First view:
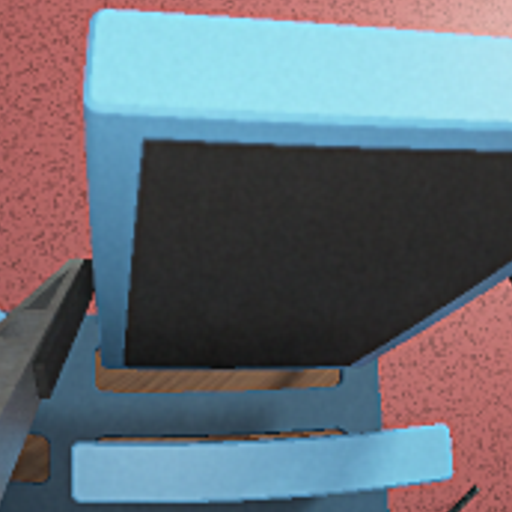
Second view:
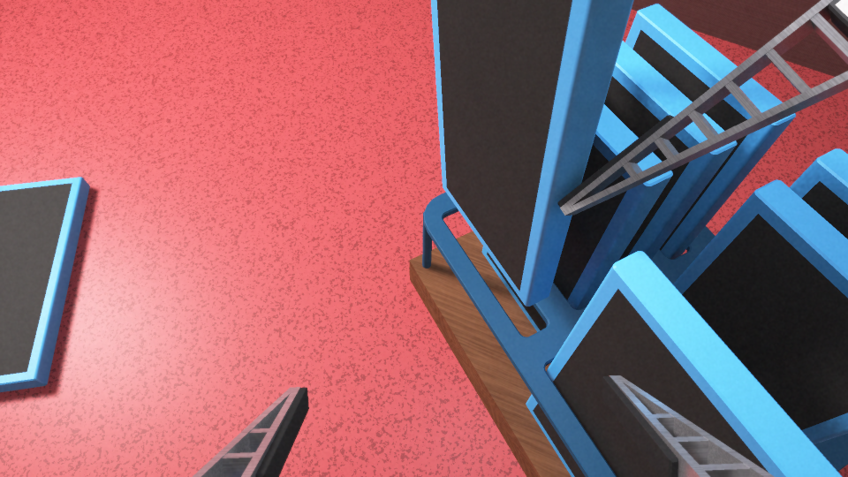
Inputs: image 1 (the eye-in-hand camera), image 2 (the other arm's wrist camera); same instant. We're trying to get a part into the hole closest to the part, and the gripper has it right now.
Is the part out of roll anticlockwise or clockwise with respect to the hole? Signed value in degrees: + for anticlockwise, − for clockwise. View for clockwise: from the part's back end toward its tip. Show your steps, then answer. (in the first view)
Across its tip, its midline runs from x=103, y=348 to x=360, y=348
Matched to the hole, that would run from x=103, y=350 to x=360, y=345
So it's rolled about 1° clockwise
Answer: -1
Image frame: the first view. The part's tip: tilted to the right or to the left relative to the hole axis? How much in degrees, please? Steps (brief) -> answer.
Tip at x=235, y=350
50 mm back along its center line: x=273, y=304
If it were straight, that would be at x=263, y=320
The difference has a component of 10.3 px to the right
At about 5.06 px/mm, that's 10.3 / 5.06 = 2.0 mm
Its back end leans asin(2.0 / 50) = 2° that way, so its tip points to the left
Answer: Left, 2°
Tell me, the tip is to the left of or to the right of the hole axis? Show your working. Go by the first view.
Tip at x=235, y=350, hole at x=219, y=368
Gap along the axis ≈ 23.4 mm
Pushed straight in, it lands at x=226, y=360
Its miss has a component of 6.7 px to the right
Scale that way ≈ 3.5 px/mm
Offset = 6.7 / 3.5 = 1.9 mm
Answer: Right
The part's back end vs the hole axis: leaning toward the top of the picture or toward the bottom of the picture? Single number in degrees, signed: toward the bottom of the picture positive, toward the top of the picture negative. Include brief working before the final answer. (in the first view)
Tip at x=235, y=350
50 mm back along its center line: x=273, y=304
If it were straight, that would be at x=263, y=320
The difference has a component of 16.8 px toward the top of the picture
At about 4.95 px/mm, that's 16.8 / 4.95 = 3.4 mm
Its back end leans asin(3.4 / 50) = 4° that way, so its tip points toward the bottom of the picture
Answer: -4
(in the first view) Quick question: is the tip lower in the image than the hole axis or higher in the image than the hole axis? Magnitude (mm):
Higher, 2.4 mm
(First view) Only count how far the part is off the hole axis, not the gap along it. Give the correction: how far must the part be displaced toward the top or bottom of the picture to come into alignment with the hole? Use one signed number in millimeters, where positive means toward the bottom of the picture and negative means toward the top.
+2.4 mm
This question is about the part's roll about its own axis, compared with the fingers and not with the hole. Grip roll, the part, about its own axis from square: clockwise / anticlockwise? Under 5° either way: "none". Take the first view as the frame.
none
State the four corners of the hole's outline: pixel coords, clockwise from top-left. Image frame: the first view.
x=94, y=345, x=339, y=340, x=343, y=385, x=94, y=391
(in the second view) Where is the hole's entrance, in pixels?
x=492, y=266
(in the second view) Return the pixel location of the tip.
x=492, y=237
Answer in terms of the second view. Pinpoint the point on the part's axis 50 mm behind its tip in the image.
x=497, y=155
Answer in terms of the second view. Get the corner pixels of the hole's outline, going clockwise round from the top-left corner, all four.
x=440, y=215, x=465, y=204, x=551, y=324, x=524, y=338
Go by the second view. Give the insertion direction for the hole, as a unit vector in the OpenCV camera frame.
[-0.01, 0.53, 0.85]
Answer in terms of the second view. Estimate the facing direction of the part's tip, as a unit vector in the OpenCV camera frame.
[0.07, 0.53, 0.84]
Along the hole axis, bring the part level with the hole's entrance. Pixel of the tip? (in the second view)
x=485, y=265
